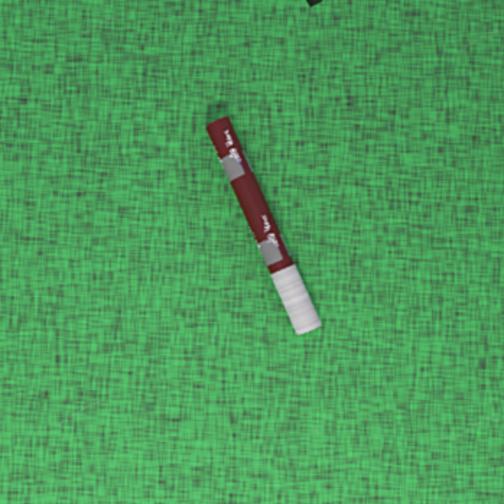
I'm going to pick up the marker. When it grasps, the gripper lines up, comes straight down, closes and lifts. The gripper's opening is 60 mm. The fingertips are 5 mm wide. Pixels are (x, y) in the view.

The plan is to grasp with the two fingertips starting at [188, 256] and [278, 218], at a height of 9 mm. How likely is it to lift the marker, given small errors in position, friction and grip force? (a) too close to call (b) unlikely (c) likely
a
